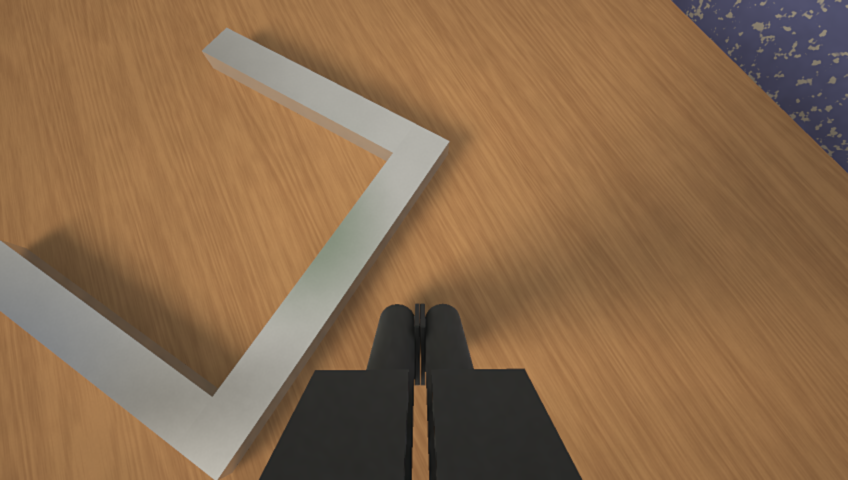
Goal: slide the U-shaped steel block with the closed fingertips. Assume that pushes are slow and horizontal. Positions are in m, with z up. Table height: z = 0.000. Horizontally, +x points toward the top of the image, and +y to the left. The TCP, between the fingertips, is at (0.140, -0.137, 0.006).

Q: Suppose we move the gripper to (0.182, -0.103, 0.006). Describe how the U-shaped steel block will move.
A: It slides, and turns counterclockwise by about 10° (seen from above).

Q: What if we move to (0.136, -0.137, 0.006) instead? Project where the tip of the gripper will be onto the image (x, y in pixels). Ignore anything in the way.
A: (419, 340)

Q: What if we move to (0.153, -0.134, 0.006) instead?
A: (413, 296)

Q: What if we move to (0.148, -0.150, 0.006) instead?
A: (454, 310)
